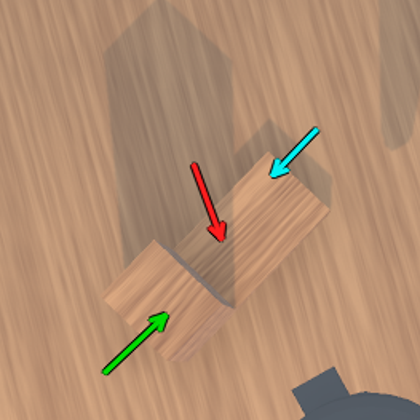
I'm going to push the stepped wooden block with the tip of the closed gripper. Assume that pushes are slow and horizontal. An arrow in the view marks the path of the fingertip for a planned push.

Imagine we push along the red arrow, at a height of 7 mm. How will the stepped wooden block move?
It slides, and turns clockwise by about 20° (seen from above).
